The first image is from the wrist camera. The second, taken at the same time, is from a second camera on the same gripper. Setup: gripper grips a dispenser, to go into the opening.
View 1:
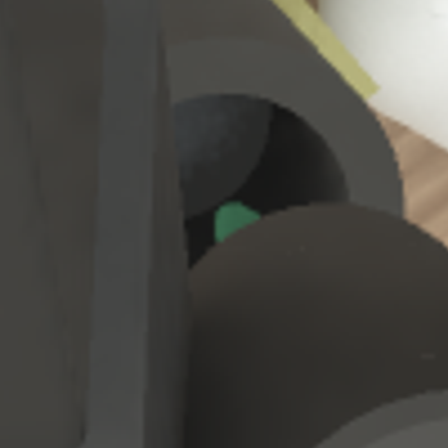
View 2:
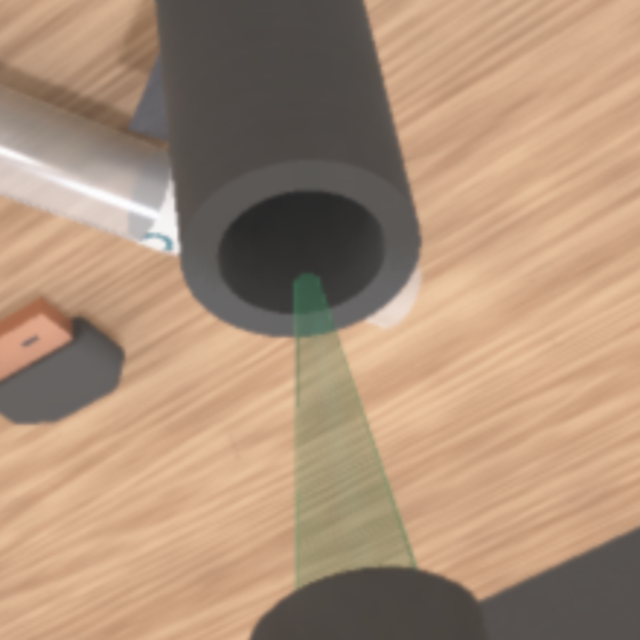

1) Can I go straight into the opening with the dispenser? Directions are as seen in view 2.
Yes. It's lined up and straight, so guide it straight in.
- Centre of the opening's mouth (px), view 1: (224, 220)
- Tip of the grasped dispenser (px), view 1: (233, 220)
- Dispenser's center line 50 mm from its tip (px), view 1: (351, 420)
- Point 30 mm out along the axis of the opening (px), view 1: (287, 327)
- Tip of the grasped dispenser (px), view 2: (307, 281)
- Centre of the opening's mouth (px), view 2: (302, 255)
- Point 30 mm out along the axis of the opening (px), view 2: (342, 487)
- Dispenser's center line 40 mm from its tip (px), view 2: (364, 622)
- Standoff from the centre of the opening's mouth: 4.9 mm
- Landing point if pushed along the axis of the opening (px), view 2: (301, 247)
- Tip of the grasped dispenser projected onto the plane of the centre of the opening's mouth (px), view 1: (223, 205)
